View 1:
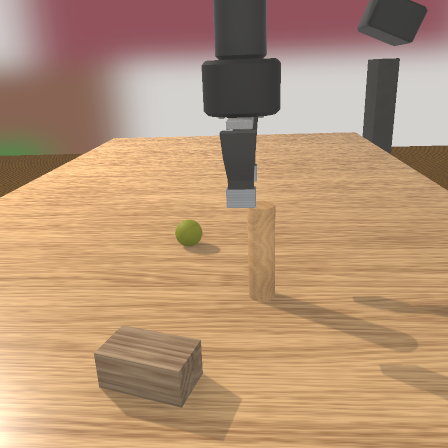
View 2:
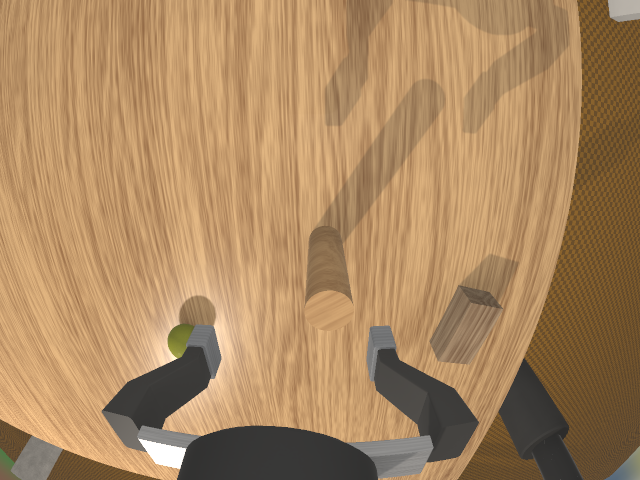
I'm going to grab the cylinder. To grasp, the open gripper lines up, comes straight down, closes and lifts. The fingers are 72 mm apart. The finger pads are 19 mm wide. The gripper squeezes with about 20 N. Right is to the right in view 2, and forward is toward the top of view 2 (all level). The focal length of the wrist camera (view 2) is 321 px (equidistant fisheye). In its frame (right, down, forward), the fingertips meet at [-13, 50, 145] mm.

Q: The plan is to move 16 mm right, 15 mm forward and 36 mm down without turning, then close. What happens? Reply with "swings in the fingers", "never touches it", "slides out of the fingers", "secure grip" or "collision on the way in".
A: secure grip
